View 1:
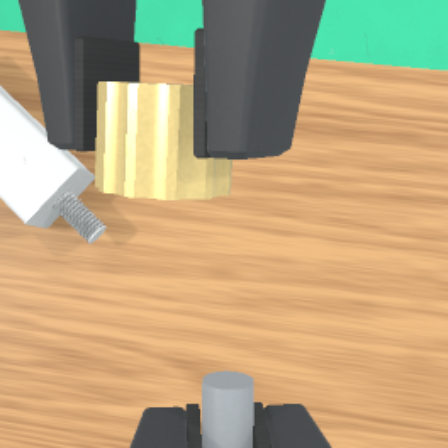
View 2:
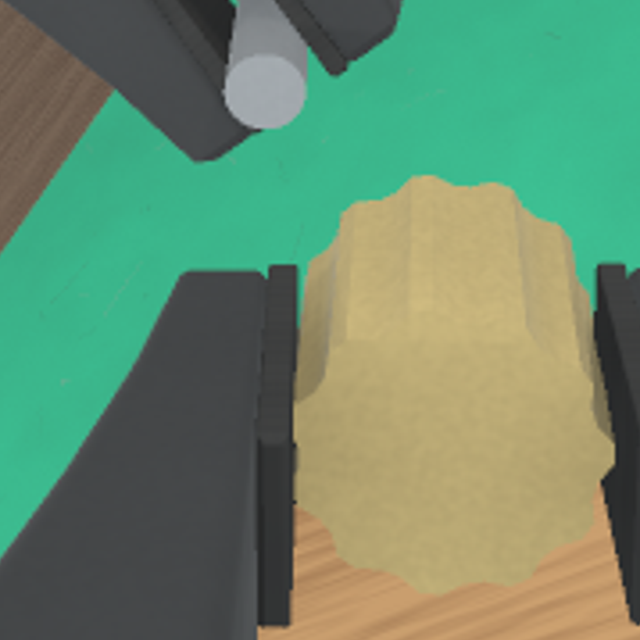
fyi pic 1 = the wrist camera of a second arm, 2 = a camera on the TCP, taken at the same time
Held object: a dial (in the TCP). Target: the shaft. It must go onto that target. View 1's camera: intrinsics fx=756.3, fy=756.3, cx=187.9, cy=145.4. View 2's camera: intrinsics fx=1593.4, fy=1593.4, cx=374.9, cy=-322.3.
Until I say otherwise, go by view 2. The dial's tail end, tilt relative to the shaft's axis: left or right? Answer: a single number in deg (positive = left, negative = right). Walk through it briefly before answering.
Leading end at (445, 303)
10 mm back along its center line: (447, 390)
If it were straight, that would be at (454, 391)
The difference has a component of 6.8 px left
At about 14.4 px/mm, that's 6.8 / 14.4 = 0.5 mm
Its tail end leans asin(0.5 / 10) = 3° that way, so its leading end points right
Final answer: 3
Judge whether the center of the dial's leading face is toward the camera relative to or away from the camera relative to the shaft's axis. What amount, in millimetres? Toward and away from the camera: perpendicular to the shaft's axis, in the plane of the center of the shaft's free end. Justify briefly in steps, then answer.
View 2: leading end at (445, 303), shaft at (265, 92)
View 1: leading end at (163, 189), shaft at (228, 380)
Let g be the gap along the axis, d the offset away from view 2's camera, and s the offset to the right in view 2
s ≈ 14.9 mm
In view 2 it looks 14.1 mm out along the axis: 0.47 g + 0.88 d - 0.09 s = 14.1
In view 1 it looks 28.4 mm out along the axis: 0.94 g + 0.29 d + 0.19 s = 28.4
Solving: g = 26.1 mm, d = 3.6 mm
Final answer: away, 3.6 mm
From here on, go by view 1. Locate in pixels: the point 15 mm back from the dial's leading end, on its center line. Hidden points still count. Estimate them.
(167, 93)
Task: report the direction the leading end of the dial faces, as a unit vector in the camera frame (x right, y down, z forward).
[-0.04, 1.00, 0.09]
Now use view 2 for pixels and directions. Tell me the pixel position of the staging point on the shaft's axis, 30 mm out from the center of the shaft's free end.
(244, 291)
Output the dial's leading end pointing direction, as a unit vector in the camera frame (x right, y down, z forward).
[0.03, -0.22, 0.97]
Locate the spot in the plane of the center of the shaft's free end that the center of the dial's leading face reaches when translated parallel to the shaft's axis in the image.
(428, 128)
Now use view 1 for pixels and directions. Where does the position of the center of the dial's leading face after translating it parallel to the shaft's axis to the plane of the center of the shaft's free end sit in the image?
(162, 352)
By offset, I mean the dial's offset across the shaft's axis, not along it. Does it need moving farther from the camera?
No.
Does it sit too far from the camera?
Yes.
